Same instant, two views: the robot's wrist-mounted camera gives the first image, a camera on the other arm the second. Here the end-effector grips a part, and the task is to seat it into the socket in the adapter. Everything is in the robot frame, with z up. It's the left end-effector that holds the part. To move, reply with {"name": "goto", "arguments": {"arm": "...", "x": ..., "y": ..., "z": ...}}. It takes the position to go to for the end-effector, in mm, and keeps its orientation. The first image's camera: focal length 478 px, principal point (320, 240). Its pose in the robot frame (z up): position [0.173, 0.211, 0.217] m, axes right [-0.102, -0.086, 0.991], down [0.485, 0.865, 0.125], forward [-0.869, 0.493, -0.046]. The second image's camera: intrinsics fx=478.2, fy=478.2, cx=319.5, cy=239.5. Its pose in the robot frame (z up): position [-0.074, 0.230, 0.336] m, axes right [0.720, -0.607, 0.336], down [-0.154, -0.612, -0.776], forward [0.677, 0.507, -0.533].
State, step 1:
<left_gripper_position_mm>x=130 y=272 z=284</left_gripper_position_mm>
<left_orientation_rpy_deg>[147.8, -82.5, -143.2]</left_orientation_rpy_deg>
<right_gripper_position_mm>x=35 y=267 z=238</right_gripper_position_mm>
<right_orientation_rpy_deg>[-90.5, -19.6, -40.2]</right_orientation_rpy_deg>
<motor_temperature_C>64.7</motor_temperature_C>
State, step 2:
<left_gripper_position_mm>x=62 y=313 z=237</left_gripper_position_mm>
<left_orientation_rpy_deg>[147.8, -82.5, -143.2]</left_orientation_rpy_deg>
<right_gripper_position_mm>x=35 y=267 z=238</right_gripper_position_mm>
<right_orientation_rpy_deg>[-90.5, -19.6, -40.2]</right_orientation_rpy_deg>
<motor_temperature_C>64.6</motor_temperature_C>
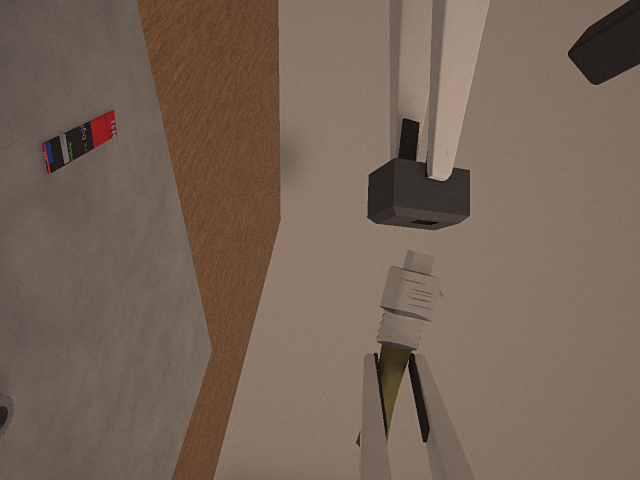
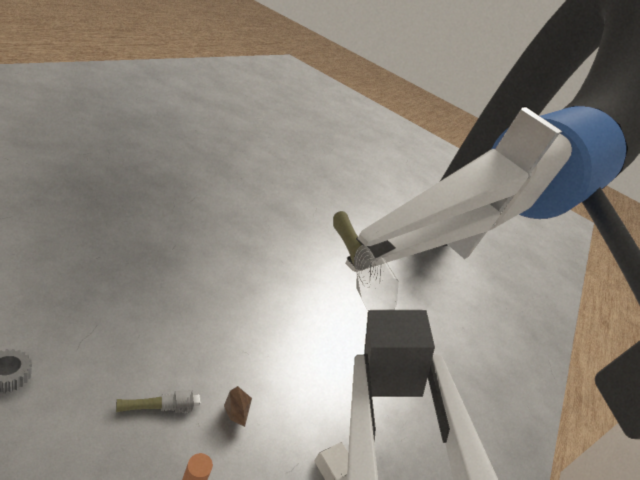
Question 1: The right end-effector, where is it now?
x=35 y=267 z=238

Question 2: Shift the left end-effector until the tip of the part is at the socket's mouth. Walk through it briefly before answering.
Now at x=62 y=313 z=237
Move by x=-3 y=-9 z=-1
x: 62 - 3 = 59
y: 313 - 9 = 304
z: 237 - 1 = 236
So: {"name": "goto", "arguments": {"arm": "left", "x": 59, "y": 304, "z": 236}}

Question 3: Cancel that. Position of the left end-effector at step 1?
x=130 y=272 z=284
